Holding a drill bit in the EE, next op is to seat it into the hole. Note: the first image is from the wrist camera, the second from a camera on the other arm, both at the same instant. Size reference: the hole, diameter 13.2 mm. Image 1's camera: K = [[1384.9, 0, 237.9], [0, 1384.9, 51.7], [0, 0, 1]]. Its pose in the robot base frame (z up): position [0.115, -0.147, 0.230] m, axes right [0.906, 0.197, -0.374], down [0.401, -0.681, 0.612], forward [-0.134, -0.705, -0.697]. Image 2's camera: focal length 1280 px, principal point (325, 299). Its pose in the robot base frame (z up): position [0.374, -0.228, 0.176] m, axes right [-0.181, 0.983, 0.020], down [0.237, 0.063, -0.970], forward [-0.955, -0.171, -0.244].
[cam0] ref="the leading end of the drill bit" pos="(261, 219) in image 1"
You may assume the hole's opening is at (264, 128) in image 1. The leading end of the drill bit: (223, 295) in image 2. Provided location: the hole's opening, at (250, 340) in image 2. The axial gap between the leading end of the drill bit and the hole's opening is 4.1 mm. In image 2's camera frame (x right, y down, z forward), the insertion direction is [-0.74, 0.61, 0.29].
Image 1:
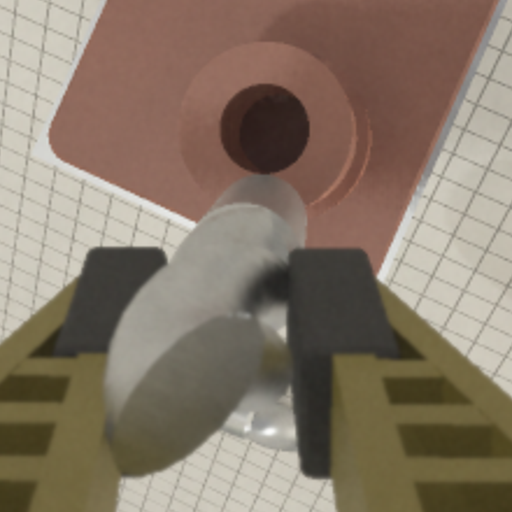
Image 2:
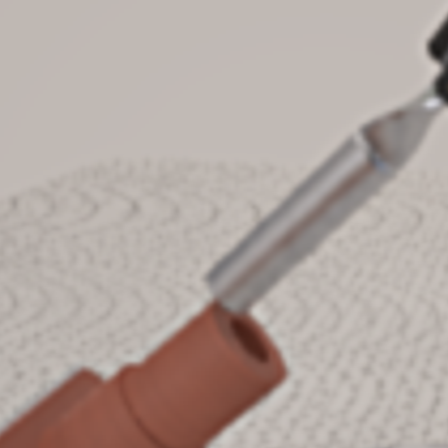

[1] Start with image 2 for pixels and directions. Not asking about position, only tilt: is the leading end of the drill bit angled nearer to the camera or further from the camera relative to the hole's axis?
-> Further

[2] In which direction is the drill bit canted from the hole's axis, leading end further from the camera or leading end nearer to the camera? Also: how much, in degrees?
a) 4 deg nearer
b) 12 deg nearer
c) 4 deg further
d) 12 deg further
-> c

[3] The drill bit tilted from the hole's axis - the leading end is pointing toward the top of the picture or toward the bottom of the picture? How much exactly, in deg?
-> Down, 2 deg

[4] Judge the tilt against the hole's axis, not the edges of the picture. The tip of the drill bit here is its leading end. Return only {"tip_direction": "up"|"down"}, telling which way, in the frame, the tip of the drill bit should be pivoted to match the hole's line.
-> {"tip_direction": "up"}

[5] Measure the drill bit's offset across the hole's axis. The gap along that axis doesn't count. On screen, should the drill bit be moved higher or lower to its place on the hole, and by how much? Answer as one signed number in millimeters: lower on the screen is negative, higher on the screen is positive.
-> -11.7 mm

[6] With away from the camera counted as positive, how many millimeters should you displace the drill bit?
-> 5.6 mm

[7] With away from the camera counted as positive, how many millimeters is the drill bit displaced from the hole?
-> -5.6 mm
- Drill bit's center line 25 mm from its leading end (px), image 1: (252, 239)
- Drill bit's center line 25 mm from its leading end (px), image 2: (299, 224)
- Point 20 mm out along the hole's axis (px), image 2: (313, 287)
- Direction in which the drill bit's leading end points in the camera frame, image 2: [-0.70, 0.62, 0.36]
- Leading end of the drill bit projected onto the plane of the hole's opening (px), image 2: (210, 306)
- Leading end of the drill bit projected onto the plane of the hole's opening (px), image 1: (263, 218)
